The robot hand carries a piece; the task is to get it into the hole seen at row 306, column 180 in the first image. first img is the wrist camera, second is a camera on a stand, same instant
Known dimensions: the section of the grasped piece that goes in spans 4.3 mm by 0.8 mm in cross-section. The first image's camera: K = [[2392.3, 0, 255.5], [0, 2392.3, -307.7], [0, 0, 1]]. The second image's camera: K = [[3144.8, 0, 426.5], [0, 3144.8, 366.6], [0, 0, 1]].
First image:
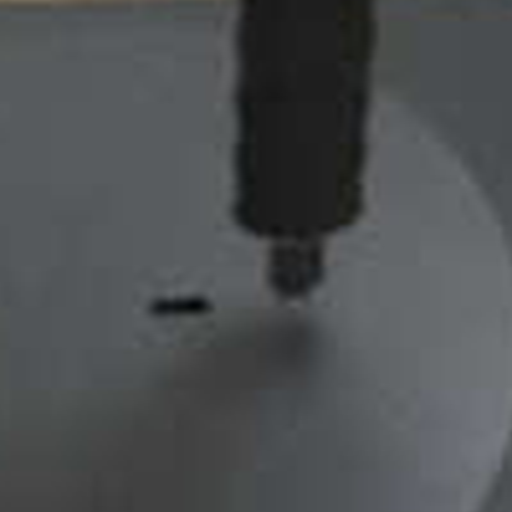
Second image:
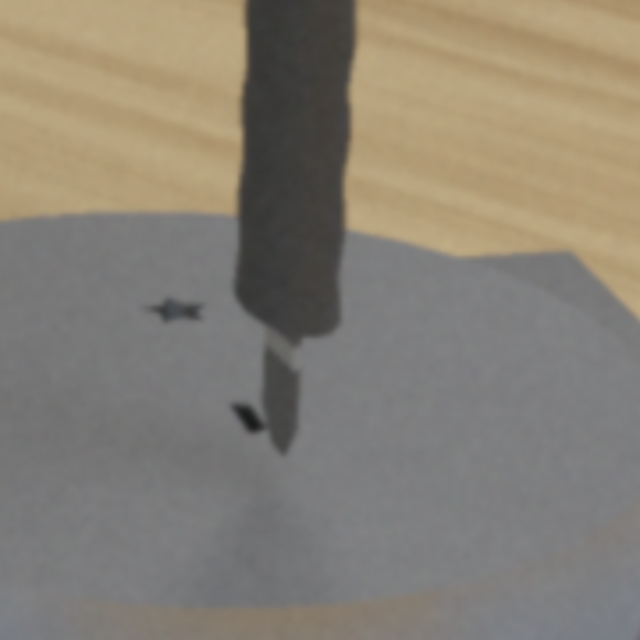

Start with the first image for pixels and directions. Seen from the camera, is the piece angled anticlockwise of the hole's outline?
Yes
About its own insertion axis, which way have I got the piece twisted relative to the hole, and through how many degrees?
Counterclockwise, through 9 degrees.
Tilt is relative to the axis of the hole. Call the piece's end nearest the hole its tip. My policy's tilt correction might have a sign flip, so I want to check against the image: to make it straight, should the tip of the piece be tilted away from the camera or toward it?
The tip should be tilted toward the camera.
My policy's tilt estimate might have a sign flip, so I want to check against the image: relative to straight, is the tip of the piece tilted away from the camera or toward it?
The tip is tilted away from the camera.
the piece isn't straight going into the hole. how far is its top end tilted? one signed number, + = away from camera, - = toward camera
-3°
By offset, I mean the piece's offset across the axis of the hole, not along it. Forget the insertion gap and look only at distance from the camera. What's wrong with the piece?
Too close to the camera.
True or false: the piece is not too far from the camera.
True
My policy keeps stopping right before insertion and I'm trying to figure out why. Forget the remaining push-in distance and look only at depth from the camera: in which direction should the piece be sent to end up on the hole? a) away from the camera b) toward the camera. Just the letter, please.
a
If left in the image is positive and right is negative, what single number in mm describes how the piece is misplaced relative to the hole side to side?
-8.8 mm
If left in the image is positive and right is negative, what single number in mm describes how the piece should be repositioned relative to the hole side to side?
+8.8 mm
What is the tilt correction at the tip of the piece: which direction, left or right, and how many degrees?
Right, 4°
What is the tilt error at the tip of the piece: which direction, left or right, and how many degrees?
Left, 4°
